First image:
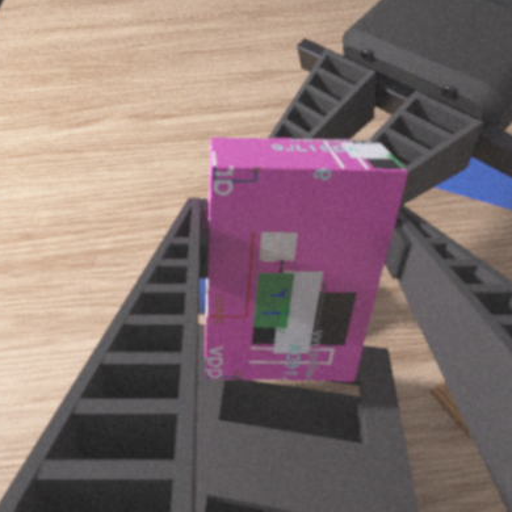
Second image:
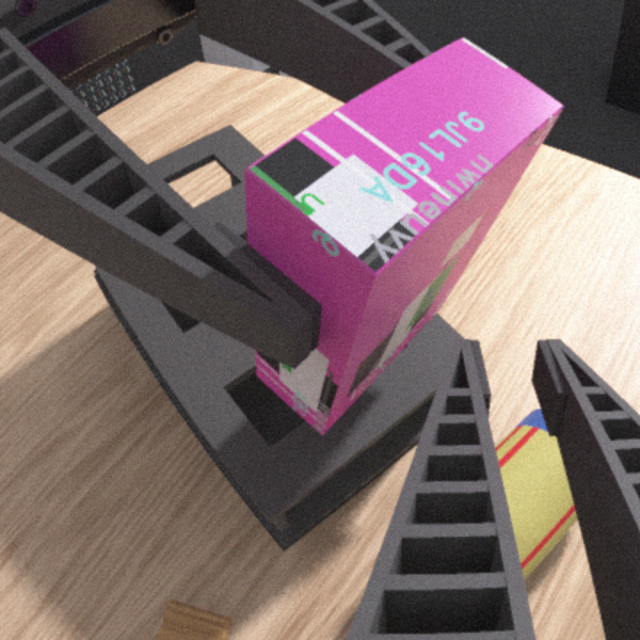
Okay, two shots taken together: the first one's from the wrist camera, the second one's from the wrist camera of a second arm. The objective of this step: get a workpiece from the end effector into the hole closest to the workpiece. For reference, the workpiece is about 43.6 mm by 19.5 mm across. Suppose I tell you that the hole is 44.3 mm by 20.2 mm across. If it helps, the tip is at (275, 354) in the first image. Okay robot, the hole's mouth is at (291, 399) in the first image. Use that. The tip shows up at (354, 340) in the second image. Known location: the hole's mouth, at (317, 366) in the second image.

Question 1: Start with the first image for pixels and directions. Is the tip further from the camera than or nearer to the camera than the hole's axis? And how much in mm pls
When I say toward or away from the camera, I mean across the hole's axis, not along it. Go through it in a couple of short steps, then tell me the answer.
The first image: tip at (275, 354), hole at (291, 399)
The second image: tip at (354, 340), hole at (317, 366)
Let g be the gap along the axis, d the offset away from the first image's camera, and s the offset to the right in the first image
s ≈ -7.2 mm
In the first image it looks 11.0 mm out along the axis: 0.49 g + 0.87 d + 0.04 s = 11.0
In the second image it looks 5.6 mm out along the axis: 0.49 g - 0.77 d - 0.42 s = 5.6
Solving: g = 13.6 mm, d = 5.3 mm
Answer: Further, 5.3 mm

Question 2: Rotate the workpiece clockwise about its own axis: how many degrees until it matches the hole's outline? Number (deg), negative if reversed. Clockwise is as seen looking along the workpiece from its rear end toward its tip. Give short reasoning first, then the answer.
Across its tip, its midline runs from (205, 353) to (344, 355)
Matched to the hole, that would run from (206, 344) to (347, 365)
So it's rolled about 10° anticlockwise
Answer: +10

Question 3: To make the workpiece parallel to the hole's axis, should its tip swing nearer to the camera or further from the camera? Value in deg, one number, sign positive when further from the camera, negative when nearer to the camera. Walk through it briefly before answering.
If it were straight, the workpiece would be seen about 34° from end-on
It's seen about 44° from end-on
Its rear end leans 44 - 34 = 10° further from the camera, so its tip points nearer to the camera
Answer: +10

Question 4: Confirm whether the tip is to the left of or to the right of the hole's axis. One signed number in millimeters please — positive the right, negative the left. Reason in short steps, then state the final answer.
Tip at (275, 354), hole at (291, 399)
Gap along the axis ≈ 13.7 mm
Pushed straight in, it lands at (271, 378)
Its miss has a component of 23.1 px to the left
Scale that way ≈ 3.18 px/mm
Offset = 23.1 / 3.18 = 7.3 mm
Answer: -7.3

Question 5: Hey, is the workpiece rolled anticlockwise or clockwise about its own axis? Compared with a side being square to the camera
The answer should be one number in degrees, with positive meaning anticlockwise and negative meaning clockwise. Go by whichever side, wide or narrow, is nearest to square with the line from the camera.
+14
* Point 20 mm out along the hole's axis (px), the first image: (298, 363)
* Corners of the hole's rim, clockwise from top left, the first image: (226, 361), (360, 380), (368, 444), (218, 420)
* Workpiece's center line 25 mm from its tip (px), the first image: (283, 291)
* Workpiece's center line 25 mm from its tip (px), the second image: (372, 287)
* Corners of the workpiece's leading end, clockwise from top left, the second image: (257, 376), (382, 258), (441, 307), (322, 435)
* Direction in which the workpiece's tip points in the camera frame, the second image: [-0.22, 0.40, 0.89]
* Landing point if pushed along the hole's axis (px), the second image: (352, 368)

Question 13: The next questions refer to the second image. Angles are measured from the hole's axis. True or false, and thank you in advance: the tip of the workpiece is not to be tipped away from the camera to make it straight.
True

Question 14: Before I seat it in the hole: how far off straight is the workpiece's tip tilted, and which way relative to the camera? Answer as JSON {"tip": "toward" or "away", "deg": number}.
{"tip": "away", "deg": 8}
